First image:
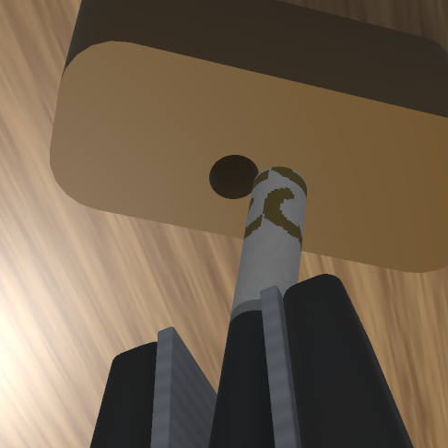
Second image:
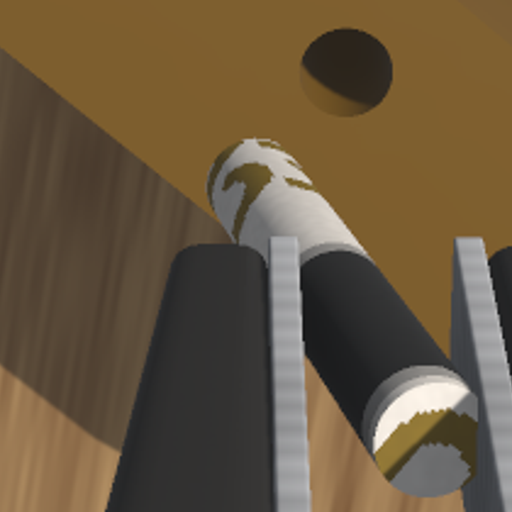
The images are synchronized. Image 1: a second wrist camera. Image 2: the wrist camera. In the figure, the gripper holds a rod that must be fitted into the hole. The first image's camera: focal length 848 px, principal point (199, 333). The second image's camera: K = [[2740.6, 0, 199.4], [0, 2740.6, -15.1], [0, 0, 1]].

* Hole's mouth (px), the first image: (234, 177)
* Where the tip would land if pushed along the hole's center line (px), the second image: (252, 117)
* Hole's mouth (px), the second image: (346, 72)

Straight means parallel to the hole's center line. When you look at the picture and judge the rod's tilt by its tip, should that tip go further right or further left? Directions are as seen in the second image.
The tip should go further right.

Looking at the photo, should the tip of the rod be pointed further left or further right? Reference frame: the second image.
It should be pointed further right.
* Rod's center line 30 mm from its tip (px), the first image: (248, 425)
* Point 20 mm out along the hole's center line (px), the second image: (359, 187)
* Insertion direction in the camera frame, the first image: [-0.02, -0.64, 0.77]
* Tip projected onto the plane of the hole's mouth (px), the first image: (270, 135)
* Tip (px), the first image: (279, 189)
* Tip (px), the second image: (252, 184)
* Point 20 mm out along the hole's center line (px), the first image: (244, 278)
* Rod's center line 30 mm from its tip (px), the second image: (385, 372)

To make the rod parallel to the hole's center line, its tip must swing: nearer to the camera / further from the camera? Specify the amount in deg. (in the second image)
Nearer, 2°

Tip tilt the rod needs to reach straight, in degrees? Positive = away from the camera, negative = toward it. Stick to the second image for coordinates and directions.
-2°

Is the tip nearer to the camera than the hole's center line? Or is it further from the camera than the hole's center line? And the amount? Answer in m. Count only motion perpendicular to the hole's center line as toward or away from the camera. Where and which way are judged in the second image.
Further, 0.003 m

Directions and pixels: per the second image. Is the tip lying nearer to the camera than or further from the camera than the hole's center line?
Further
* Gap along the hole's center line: 0.012 m
